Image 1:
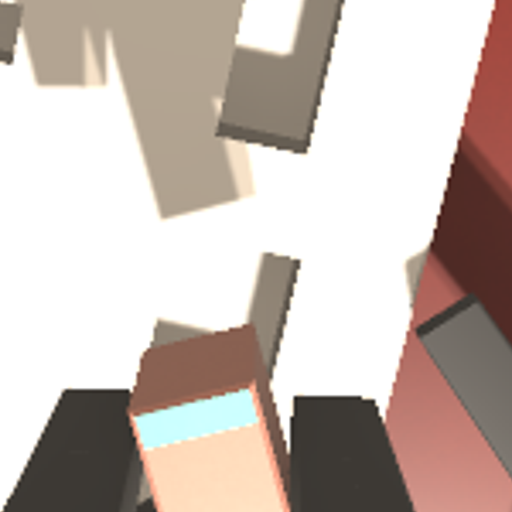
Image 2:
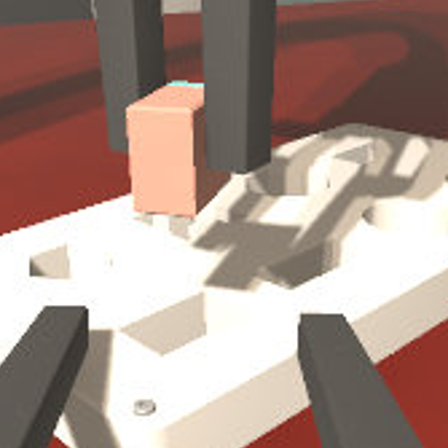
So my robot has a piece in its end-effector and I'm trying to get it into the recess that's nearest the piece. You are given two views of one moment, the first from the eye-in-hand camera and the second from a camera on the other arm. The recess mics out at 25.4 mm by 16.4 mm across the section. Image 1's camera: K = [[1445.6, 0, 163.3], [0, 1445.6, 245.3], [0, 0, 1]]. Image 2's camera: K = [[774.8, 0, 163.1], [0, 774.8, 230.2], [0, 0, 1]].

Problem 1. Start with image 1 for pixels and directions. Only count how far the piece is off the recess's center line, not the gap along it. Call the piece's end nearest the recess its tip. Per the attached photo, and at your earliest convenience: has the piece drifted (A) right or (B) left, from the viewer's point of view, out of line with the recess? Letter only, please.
A
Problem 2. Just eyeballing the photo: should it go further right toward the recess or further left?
It should go further left.
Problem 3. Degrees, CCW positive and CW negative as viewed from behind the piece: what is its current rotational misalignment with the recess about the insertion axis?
28°
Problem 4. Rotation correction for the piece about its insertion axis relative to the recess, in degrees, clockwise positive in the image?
+28
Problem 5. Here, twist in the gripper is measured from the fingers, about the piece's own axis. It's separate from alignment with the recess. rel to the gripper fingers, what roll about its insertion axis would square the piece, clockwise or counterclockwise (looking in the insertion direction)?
clockwise
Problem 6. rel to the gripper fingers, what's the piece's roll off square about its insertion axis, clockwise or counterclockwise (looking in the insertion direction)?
counterclockwise
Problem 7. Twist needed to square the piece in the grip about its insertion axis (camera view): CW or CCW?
CW
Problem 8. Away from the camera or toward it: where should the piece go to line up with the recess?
Toward it
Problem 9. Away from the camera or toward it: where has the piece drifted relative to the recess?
Away from it
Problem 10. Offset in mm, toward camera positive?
-1 mm
